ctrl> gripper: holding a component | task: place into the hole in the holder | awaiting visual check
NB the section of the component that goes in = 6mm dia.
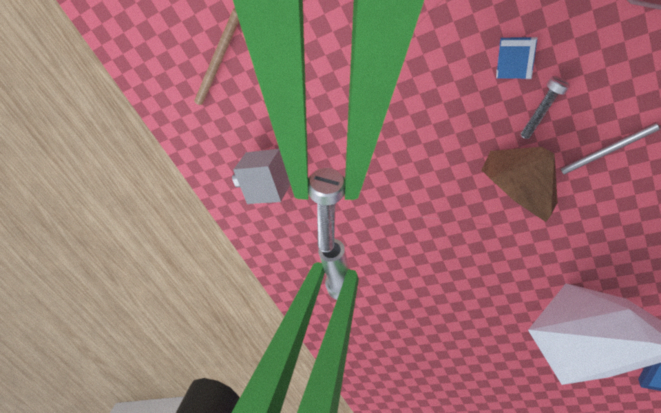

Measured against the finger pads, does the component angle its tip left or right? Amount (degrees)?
0°

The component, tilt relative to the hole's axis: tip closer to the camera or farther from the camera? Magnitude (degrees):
farther, 3°

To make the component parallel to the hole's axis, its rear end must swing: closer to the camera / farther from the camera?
farther

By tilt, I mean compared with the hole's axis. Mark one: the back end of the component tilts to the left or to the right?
right

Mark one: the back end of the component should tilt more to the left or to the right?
left

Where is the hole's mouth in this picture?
[331, 250]

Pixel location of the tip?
[326, 245]

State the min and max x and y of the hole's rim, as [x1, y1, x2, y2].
[322, 242, 340, 258]

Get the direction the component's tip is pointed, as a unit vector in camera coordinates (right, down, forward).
[-0.01, 0.59, 0.81]

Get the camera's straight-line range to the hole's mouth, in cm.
18.7 cm

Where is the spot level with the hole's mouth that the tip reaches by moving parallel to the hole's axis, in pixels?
[327, 250]

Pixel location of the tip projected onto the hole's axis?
[329, 244]
